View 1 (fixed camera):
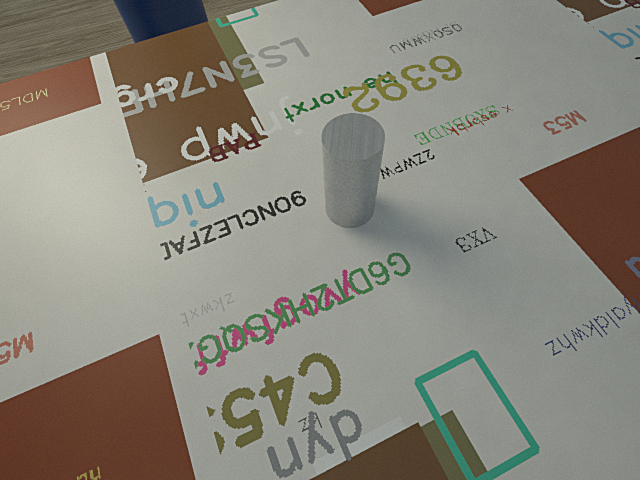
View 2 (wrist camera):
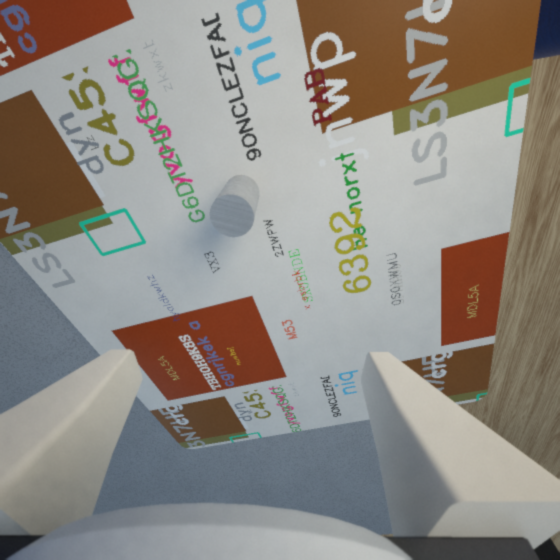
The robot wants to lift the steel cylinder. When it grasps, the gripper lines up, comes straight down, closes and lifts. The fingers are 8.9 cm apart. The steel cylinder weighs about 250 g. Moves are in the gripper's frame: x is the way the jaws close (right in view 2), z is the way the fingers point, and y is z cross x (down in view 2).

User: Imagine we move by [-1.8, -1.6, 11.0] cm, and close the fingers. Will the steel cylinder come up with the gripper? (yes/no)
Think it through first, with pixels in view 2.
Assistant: Open fingertips: [174, 224] and [302, 226]
Their height above the table: 3.5 cm
Way in: clear.
The fingers overlap it by 2.0 cm from their tips.
Width at the pads: 2.6 cm
Once gripped, the pads press on it about 10° from head-on.
Weight: about 250 g
Center of mass: [237, 203], 1.0 cm horizontally from the middle of where it's gripped
The pads can hold that.
Answer: yes
